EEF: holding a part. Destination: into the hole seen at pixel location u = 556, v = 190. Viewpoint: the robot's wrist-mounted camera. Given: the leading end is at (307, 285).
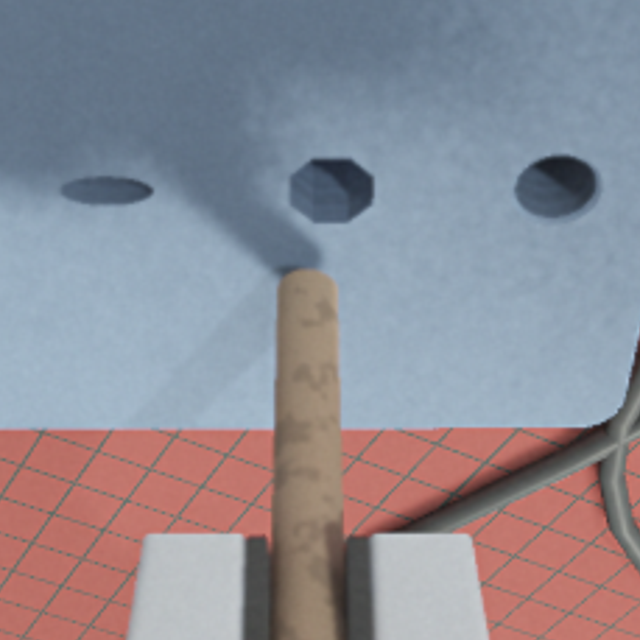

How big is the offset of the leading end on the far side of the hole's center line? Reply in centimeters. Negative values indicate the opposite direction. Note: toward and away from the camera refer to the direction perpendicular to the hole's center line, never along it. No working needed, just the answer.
0.69
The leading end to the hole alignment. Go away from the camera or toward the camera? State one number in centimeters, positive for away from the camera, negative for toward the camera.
-0.69
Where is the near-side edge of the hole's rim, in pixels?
(555, 158)
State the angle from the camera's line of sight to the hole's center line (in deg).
41 degrees
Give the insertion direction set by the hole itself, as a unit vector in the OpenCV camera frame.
[0.00, -0.66, 0.75]
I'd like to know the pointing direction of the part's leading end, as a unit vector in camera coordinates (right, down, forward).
[0.00, -0.66, 0.75]
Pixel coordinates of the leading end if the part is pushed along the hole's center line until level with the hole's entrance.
(307, 269)
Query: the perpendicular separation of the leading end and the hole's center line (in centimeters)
2.49 cm
